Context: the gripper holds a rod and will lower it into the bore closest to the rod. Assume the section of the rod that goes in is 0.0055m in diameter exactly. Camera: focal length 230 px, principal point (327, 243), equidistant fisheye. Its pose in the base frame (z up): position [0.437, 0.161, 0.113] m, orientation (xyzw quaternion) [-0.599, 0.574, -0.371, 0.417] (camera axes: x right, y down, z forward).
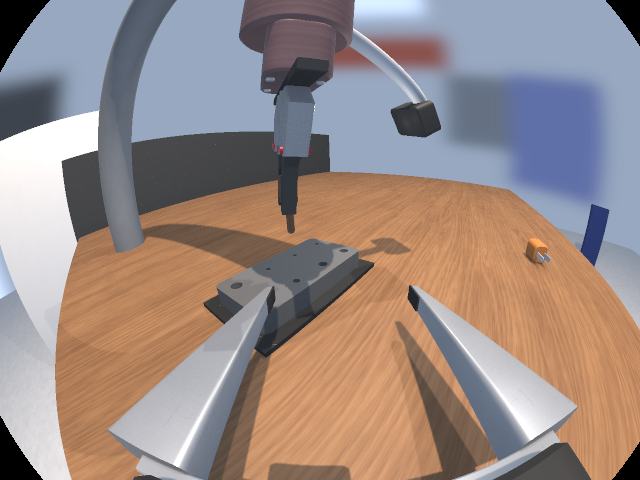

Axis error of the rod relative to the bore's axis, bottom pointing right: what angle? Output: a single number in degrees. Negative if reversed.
0
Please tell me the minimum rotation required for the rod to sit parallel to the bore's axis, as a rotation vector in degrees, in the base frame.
[0, 0, 0]
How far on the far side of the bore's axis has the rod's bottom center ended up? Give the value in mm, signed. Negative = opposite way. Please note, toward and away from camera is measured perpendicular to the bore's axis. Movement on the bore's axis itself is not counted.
0
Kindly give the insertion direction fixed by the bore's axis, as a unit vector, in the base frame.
[0.00, 0.00, -1.00]
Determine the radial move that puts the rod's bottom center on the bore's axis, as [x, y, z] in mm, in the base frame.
[0.0, -0.1, 0.0]
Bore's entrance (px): (296, 280)
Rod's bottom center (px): (291, 233)
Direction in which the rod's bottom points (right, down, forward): [0.03, 0.92, 0.38]
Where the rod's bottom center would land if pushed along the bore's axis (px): (296, 280)
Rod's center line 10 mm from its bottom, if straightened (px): (290, 219)
